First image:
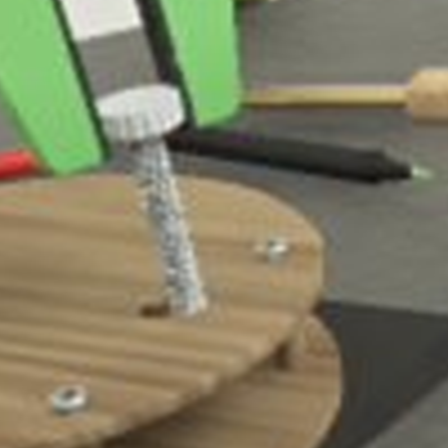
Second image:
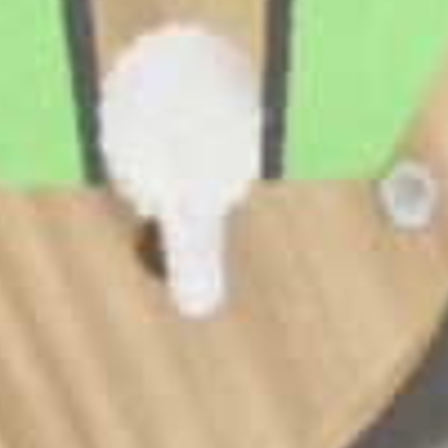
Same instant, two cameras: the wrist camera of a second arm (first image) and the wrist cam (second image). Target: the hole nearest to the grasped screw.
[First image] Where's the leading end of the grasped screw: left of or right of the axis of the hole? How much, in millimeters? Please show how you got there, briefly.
Tip at [189, 307], hole at [161, 308]
Gap along the axis ≈ 0.3 mm
Pushed straight in, it lands at [189, 308]
Its miss has a component of 27.7 px right
Scale that way ≈ 7.06 px/mm
Offset = 27.7 / 7.06 = 3.9 mm
So: Right, 3.9 mm

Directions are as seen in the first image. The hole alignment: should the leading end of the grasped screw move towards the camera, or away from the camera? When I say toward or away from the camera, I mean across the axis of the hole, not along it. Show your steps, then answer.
The first image: tip at [189, 307], hole at [161, 308]
The second image: tip at [196, 286], hole at [167, 244]
Let g be the gap along the axis, d the offset away from the first image's camera, and s the offset to the right in the first image
s ≈ 3.9 mm
In the first image it looks -0.6 mm out along the axis: 0.92 g + 0.4 d = -0.6
In the second image it looks -3.4 mm out along the axis: 0.33 g + 0.85 d - 0.42 s = -3.4
Solving: g = 0.3 mm, d = -2.2 mm
So: Away

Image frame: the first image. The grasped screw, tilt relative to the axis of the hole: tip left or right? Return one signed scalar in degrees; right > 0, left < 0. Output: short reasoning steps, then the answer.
Tip at [189, 307]
30 mm back along its center line: [135, 108]
If it were straight, that would be at [148, 106]
The difference has a component of 12.6 px left
At about 7.54 px/mm, that's 12.6 / 7.54 = 1.7 mm
Its tail end leans asin(1.7 / 30) = 3° that way, so its tip points right
So: 3
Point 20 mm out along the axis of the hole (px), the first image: [133, 178]
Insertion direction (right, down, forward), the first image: [0.09, 0.87, 0.49]
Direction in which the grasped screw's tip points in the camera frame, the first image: [0.15, 0.86, 0.48]
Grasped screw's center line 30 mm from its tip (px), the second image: [181, 121]
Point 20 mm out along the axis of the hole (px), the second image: [165, 146]
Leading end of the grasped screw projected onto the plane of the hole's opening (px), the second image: [196, 287]

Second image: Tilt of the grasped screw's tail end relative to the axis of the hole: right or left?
Left

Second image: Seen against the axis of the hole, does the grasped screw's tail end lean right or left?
Left

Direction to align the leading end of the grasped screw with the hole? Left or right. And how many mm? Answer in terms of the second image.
Left, 2.7 mm
